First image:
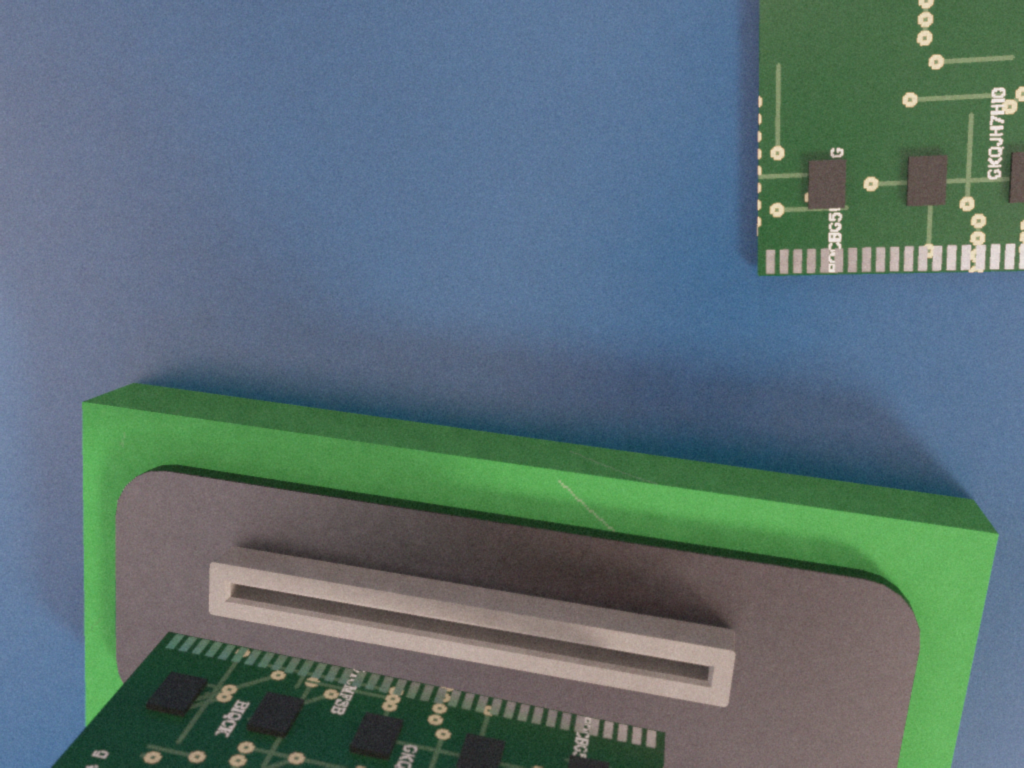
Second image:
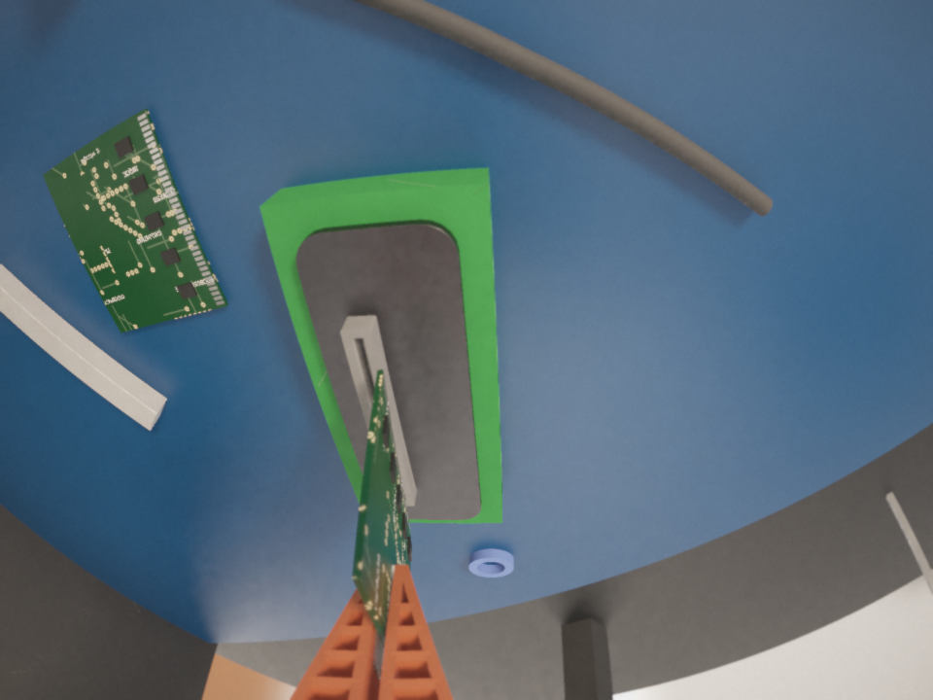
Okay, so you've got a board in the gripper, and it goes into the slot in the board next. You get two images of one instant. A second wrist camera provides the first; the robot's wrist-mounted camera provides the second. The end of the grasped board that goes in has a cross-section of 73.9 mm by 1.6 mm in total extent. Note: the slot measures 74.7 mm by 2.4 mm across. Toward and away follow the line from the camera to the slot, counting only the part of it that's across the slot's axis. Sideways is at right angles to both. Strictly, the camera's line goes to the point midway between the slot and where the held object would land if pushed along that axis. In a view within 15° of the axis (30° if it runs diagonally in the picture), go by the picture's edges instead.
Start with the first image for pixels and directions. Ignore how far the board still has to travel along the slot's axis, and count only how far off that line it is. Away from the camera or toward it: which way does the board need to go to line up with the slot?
toward
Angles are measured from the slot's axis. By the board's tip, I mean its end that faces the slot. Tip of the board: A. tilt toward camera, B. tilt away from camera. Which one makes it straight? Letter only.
B
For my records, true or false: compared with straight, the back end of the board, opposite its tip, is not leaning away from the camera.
False
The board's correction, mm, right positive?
2.2 mm
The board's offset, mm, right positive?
-2.2 mm
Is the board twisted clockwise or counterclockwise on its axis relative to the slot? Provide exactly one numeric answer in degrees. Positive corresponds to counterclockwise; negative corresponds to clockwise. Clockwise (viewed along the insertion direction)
-3.0
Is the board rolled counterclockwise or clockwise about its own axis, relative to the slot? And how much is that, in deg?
Clockwise, 3.0°
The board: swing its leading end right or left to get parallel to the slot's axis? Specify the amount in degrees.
Right, 5.1°
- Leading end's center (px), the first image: (409, 684)
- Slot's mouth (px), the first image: (458, 631)
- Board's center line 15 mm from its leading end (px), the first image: (380, 752)
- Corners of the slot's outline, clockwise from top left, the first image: (233, 585), (703, 667), (701, 682), (233, 599)
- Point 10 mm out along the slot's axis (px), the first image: (440, 662)
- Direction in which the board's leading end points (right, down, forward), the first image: [0.16, -0.32, 0.93]
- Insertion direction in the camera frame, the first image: [0.20, -0.21, 0.96]
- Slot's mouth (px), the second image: (382, 434)
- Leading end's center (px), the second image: (396, 463)
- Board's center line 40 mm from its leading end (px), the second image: (391, 574)
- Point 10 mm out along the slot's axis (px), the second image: (377, 457)
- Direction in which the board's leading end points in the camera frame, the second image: [-0.07, -0.56, 0.83]
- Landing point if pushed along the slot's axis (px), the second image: (400, 443)
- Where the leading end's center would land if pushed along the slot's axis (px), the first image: (426, 656)
